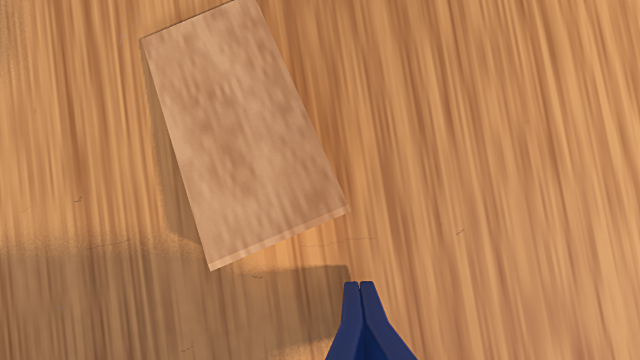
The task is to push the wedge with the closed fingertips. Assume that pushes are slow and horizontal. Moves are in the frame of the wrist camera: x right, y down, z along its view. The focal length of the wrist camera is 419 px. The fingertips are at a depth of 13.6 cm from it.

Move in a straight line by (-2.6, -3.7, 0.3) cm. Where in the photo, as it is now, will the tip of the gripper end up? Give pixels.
(279, 197)

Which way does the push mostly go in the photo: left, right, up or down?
up

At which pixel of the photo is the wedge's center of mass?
(251, 150)

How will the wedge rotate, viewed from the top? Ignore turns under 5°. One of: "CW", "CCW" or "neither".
neither

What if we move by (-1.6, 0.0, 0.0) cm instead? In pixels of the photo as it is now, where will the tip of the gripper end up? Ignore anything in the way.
(310, 311)

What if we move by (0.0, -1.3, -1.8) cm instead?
(364, 284)
